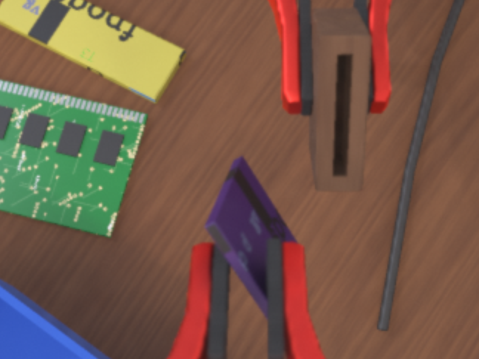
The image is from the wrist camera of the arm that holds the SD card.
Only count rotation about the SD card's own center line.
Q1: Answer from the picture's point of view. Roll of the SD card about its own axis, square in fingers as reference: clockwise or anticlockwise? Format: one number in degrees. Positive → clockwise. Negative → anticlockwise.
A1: -31
